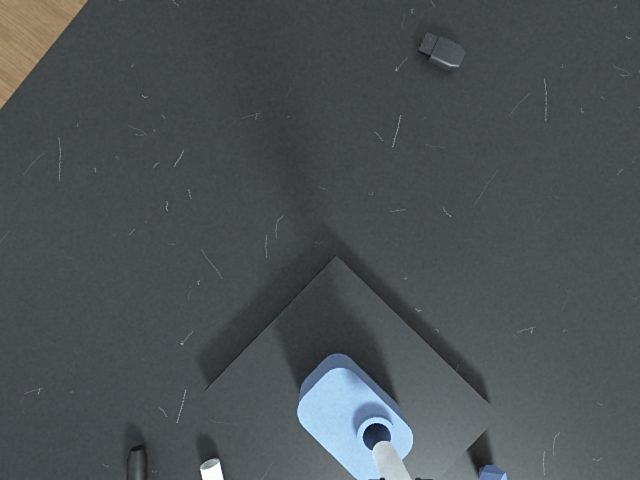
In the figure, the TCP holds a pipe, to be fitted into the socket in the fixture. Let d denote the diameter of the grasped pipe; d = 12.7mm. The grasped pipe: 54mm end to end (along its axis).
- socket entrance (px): x=376, y=437
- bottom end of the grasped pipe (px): x=384, y=453
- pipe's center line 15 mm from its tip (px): x=391, y=468
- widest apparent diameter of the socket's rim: 29 px
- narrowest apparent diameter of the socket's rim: 28 px
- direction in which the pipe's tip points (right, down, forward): [-0.06, 0.05, 1.00]
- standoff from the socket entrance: 16.5 mm
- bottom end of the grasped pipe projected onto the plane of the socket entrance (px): x=379, y=437

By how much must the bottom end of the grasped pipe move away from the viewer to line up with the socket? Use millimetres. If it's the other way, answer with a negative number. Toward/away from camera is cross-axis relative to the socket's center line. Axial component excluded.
-0.5

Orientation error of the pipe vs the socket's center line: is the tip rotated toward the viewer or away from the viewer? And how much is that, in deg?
0.8 degrees away

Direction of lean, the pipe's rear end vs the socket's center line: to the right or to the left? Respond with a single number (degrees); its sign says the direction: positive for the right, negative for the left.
3.7

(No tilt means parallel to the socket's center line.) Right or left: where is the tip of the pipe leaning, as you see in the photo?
left
